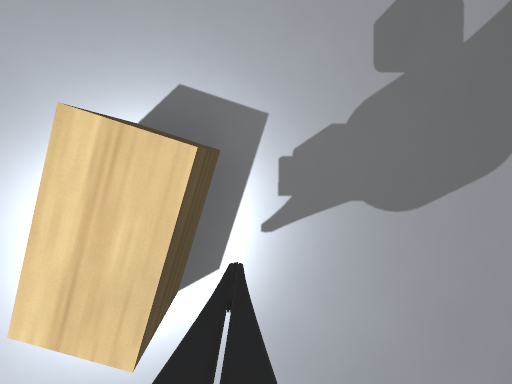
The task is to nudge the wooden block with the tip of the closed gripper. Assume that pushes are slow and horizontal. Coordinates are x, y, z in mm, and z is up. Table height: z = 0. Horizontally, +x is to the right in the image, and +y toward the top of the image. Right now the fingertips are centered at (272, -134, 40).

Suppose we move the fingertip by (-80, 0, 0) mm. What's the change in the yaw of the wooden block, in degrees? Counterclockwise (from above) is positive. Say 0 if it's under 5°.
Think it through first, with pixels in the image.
The push goes from (236, 266) to (88, 266).
In the image, it goes mostly left.
The center of mass is at (135, 224).
The push's line passes below the center of mass.
Pushing left, below the center of mass, turns it clockwise.
Answer: -44
